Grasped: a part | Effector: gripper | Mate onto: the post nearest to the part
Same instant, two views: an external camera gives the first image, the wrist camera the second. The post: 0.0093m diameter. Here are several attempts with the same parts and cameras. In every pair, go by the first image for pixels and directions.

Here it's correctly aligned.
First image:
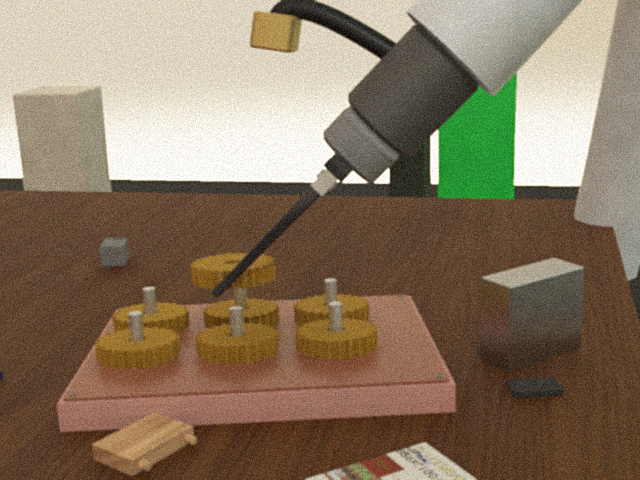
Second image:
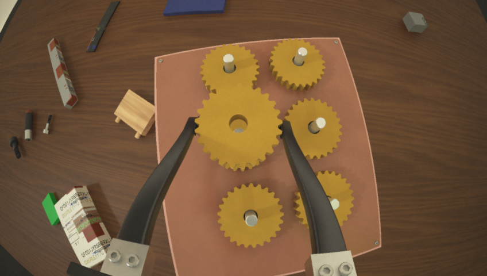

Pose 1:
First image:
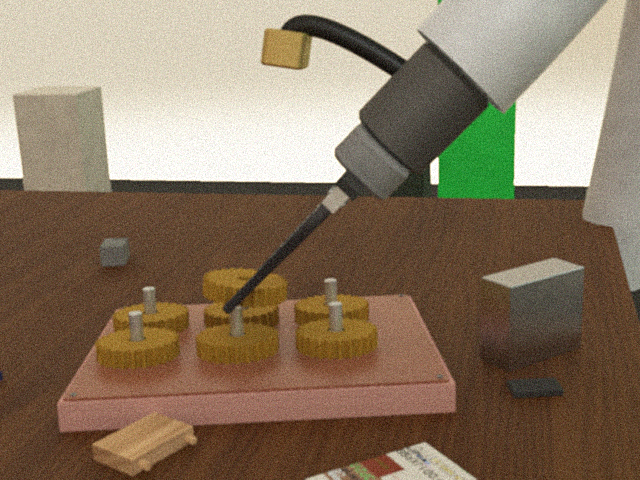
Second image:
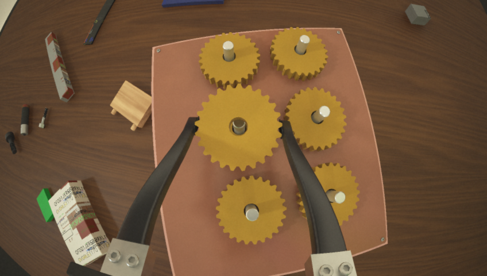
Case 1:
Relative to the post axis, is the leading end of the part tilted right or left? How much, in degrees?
Left, 7.0°
